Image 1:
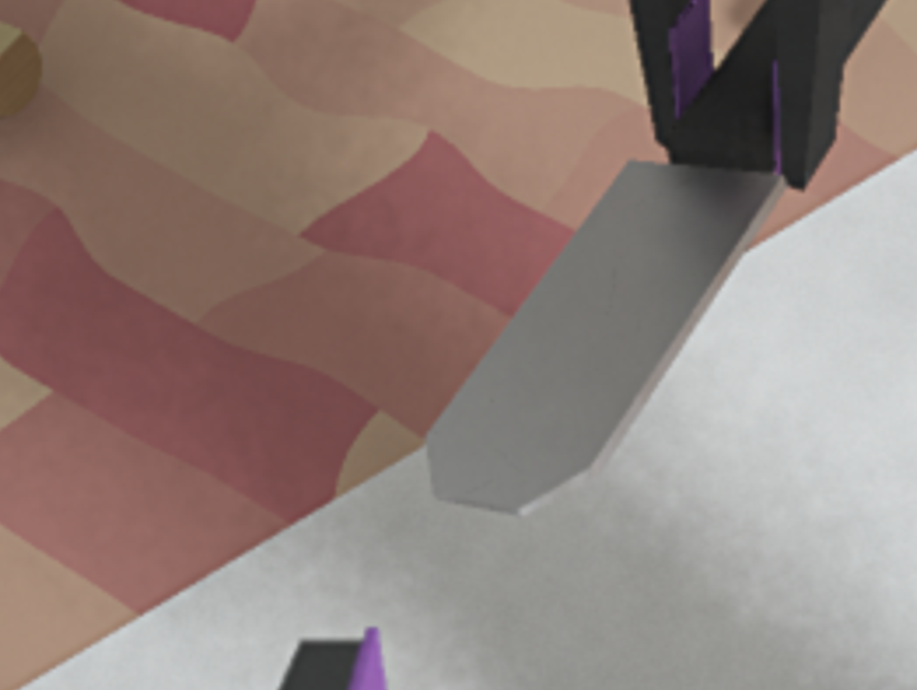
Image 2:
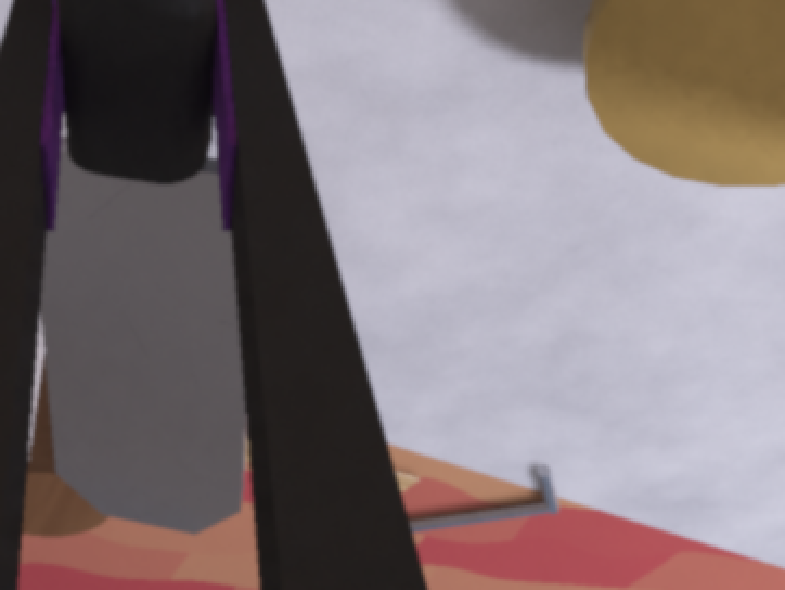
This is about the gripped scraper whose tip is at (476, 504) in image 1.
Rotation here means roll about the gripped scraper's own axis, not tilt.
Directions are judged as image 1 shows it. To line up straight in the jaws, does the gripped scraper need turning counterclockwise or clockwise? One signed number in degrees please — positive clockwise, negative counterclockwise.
13
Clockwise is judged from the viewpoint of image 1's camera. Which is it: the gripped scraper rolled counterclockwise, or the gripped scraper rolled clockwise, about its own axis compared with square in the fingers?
Counterclockwise
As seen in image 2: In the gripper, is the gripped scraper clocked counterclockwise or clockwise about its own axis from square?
Clockwise
